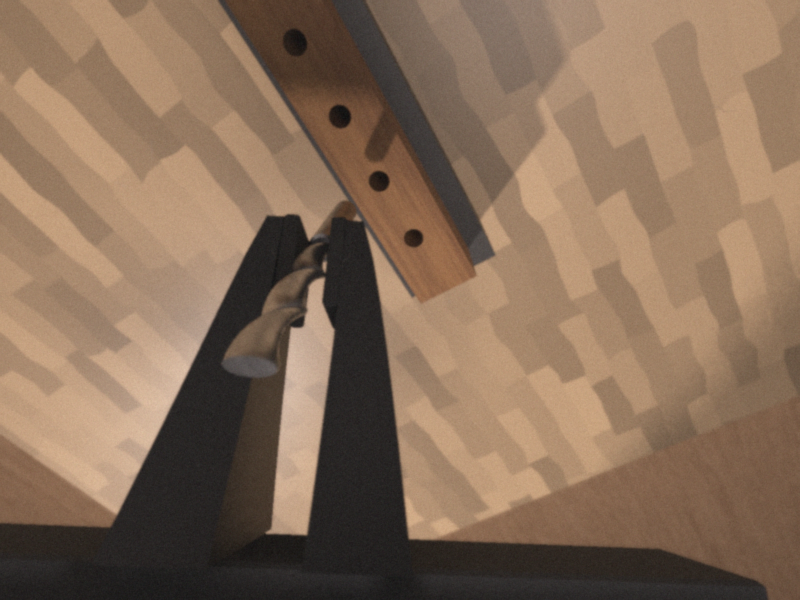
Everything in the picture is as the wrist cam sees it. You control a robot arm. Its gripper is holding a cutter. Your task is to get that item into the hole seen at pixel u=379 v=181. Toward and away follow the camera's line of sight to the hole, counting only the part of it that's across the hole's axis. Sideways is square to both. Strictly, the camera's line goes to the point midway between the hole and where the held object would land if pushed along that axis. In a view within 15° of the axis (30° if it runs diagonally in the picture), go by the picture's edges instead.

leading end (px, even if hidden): [345, 211]
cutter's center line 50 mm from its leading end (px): [295, 291]
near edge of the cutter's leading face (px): [348, 202]
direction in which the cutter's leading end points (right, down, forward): [0.00, -0.38, 0.92]

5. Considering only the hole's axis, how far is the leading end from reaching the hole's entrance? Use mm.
Can't tell exactly from nearly end-on: probably 8 to 20 mm. A look from the side would help.
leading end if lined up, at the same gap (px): [376, 192]
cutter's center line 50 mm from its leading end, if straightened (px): [299, 322]

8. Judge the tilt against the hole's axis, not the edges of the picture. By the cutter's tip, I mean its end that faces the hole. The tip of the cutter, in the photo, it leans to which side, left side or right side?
right

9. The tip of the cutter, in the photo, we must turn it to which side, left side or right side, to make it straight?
left

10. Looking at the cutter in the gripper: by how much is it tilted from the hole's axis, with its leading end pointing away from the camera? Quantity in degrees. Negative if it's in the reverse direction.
+4.9

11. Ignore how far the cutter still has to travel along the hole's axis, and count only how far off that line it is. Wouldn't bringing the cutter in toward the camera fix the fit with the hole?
Yes

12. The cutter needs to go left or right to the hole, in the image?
Right

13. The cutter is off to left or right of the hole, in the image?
Left
